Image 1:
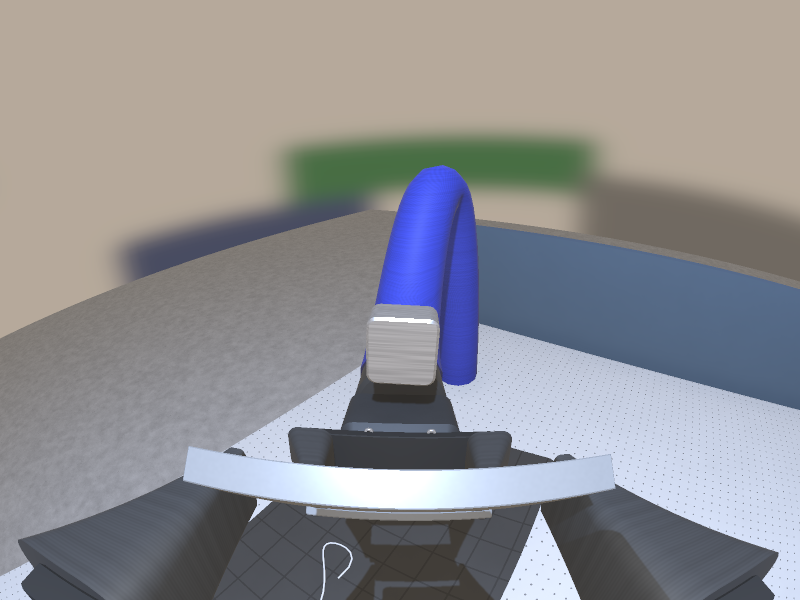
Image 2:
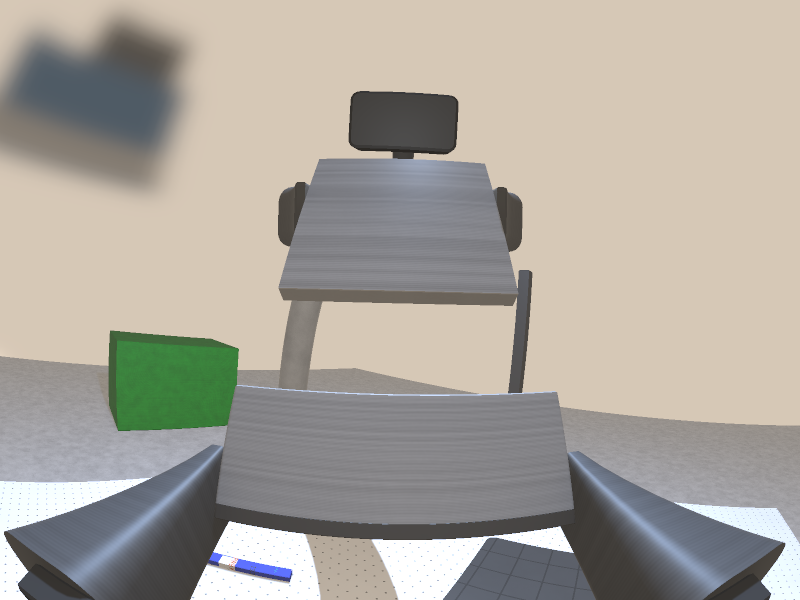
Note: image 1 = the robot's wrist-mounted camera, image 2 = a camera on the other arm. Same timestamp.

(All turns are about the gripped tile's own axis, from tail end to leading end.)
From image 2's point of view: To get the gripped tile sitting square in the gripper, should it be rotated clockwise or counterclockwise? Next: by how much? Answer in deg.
0 deg
